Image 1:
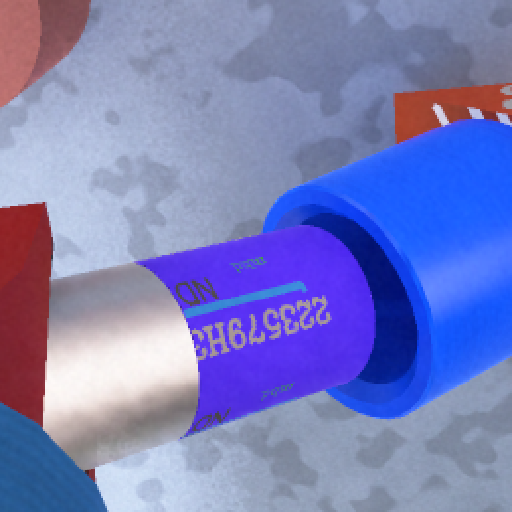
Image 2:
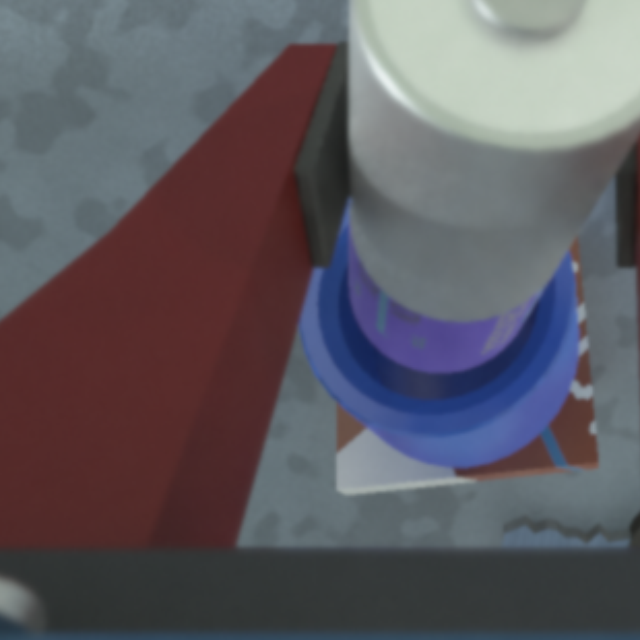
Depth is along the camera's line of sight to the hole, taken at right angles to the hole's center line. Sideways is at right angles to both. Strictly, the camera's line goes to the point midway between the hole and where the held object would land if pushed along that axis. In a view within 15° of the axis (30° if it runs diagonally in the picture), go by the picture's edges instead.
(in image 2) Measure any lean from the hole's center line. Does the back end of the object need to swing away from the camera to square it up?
Yes
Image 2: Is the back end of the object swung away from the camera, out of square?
No
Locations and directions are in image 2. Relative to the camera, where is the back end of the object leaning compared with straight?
Toward the camera
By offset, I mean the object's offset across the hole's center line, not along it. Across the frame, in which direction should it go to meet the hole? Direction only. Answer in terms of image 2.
left
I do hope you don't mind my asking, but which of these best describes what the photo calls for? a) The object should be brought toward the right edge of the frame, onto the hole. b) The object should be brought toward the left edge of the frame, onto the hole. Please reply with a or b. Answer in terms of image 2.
b
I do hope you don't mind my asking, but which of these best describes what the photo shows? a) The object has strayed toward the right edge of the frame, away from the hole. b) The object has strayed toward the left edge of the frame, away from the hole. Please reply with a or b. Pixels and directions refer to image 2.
a
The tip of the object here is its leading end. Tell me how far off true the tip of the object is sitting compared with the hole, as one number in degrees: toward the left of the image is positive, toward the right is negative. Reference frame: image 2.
10°
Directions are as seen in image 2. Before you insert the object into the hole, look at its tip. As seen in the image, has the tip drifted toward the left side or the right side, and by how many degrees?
The left side, 10 degrees
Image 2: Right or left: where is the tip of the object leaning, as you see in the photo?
left
